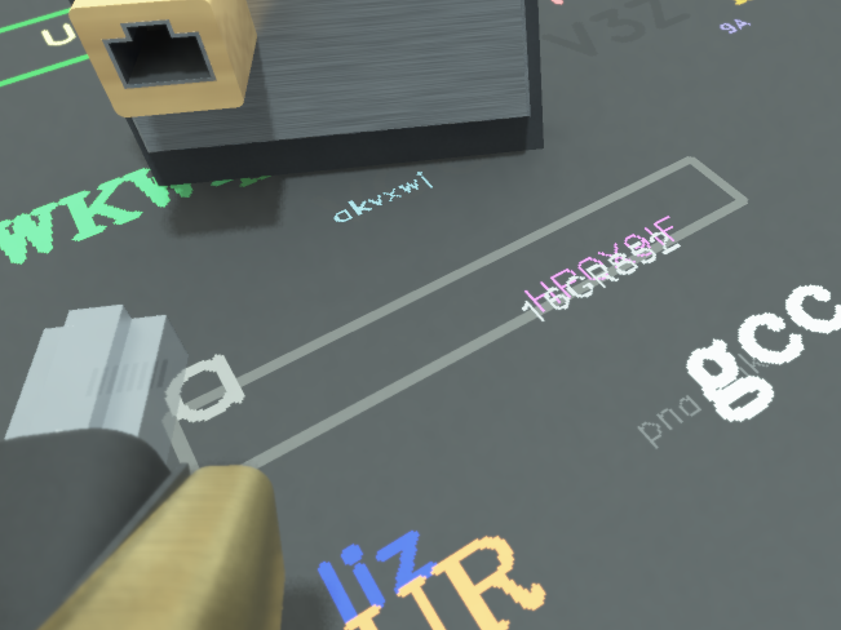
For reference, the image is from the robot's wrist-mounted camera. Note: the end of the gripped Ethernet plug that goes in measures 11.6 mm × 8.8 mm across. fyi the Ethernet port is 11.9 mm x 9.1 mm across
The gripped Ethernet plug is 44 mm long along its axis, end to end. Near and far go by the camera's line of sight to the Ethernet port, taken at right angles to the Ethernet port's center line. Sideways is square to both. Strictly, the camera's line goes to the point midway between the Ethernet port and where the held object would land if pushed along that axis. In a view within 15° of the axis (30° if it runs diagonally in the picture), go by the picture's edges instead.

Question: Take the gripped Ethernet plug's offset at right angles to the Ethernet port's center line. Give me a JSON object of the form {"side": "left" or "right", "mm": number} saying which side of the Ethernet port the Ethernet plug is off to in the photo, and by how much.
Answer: {"side": "right", "mm": 5}
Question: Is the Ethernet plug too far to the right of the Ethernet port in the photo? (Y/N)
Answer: Y
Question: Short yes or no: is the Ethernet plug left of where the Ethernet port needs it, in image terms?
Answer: No
